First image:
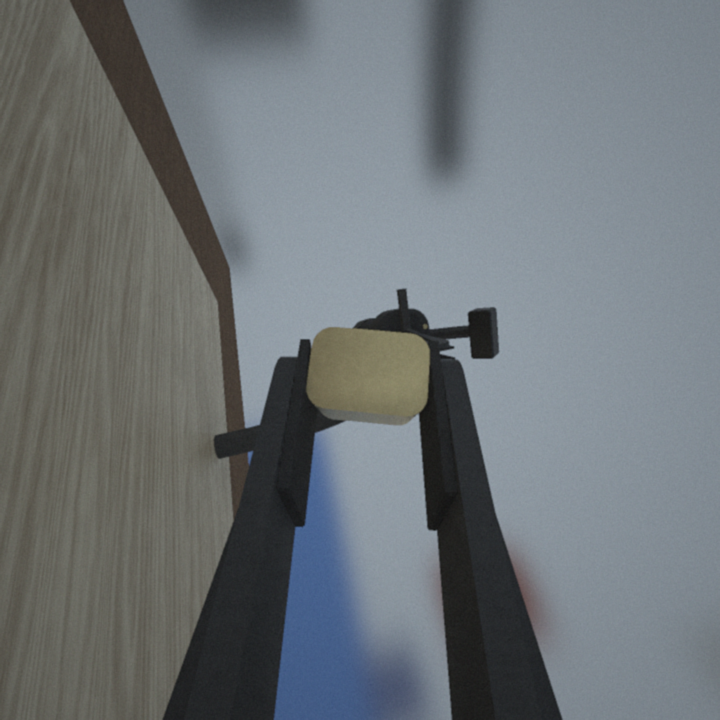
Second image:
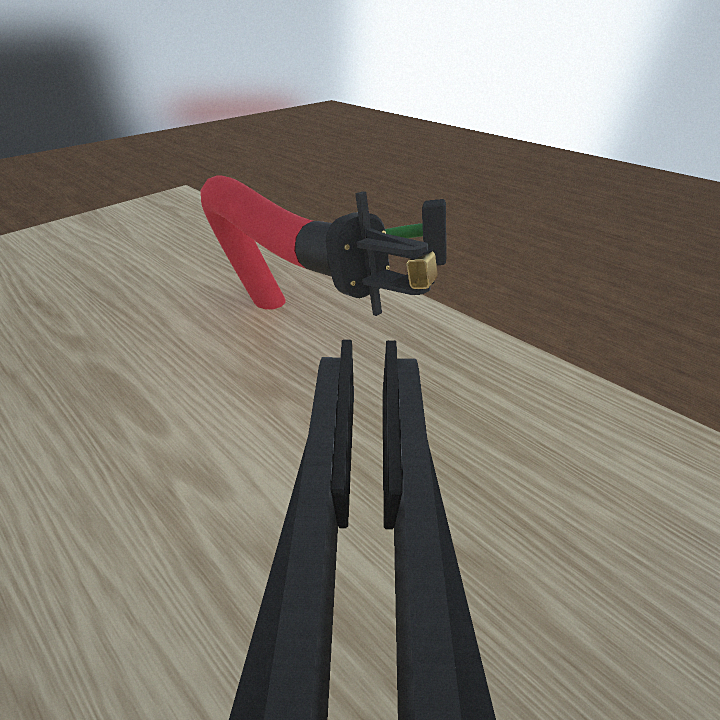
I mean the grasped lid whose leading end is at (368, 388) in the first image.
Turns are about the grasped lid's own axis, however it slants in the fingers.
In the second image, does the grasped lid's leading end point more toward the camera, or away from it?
toward
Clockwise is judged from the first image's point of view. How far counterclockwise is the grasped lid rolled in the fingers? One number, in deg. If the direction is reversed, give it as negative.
-4
